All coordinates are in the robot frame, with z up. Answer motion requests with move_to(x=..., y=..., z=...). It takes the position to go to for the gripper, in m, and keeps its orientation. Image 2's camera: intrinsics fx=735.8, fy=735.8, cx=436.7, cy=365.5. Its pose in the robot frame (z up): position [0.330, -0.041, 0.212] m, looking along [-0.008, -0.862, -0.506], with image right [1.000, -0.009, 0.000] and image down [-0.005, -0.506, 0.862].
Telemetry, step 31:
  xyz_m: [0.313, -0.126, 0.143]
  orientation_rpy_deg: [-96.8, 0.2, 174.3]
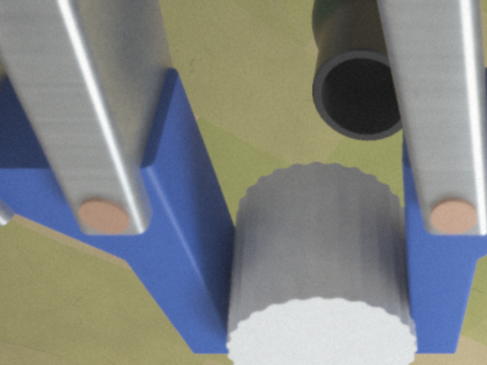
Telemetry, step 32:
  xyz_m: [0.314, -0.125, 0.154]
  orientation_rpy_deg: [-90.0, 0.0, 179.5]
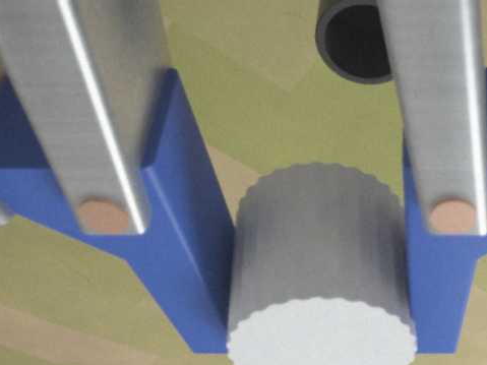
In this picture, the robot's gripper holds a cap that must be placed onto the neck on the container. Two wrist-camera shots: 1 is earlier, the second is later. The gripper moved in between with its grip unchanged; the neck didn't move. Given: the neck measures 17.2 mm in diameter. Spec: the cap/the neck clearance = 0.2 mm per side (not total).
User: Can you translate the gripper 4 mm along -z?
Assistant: move_to(x=0.314, y=-0.125, z=0.150)
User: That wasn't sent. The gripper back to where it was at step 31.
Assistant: move_to(x=0.313, y=-0.126, z=0.143)
